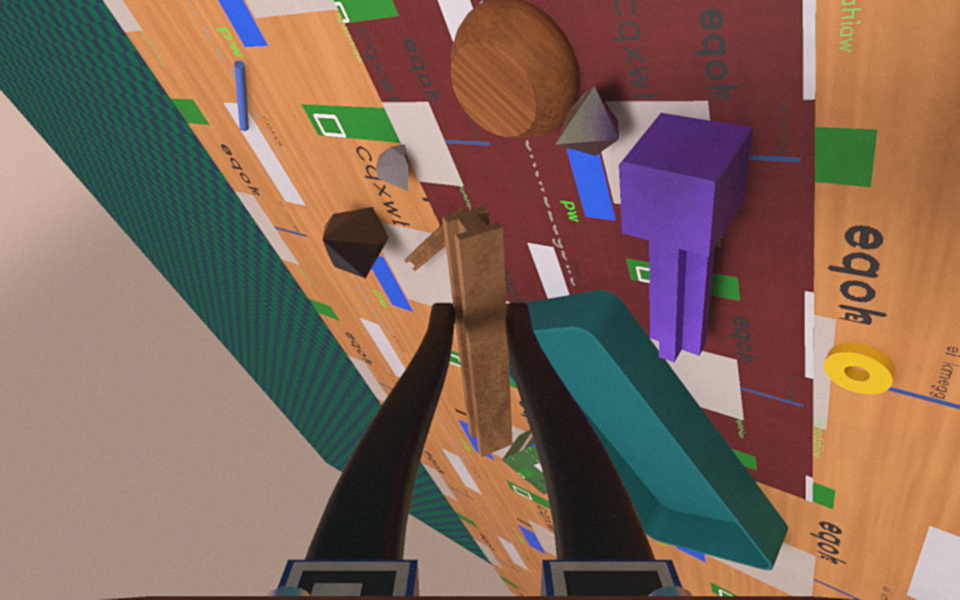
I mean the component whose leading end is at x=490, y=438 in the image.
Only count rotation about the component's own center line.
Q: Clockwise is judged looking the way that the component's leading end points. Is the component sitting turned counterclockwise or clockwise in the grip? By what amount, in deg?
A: counterclockwise, 23°
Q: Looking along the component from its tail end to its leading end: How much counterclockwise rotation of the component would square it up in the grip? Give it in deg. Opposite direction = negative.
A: -23
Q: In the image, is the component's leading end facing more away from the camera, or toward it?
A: away
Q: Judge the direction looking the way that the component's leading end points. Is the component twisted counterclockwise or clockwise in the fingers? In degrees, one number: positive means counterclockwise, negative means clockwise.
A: 23
